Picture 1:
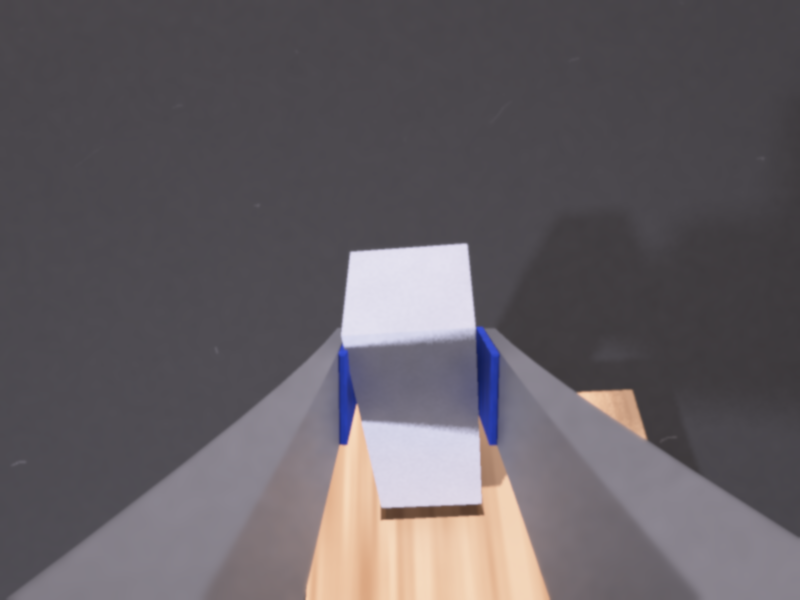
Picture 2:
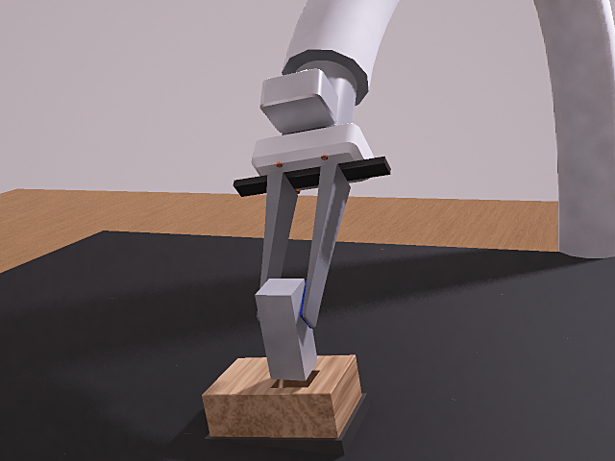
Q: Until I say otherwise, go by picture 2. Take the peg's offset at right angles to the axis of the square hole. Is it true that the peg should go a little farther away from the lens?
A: No
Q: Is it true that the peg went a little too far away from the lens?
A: Yes
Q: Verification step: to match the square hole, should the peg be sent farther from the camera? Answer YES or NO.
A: NO
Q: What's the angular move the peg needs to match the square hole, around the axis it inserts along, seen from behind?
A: 2.0 degrees counterclockwise
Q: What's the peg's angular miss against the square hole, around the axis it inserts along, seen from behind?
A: 2.0 degrees clockwise
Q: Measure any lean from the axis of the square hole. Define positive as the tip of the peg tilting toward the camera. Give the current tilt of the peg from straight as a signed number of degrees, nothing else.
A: -7.3
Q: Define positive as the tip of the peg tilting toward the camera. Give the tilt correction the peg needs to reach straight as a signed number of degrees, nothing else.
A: 7.3
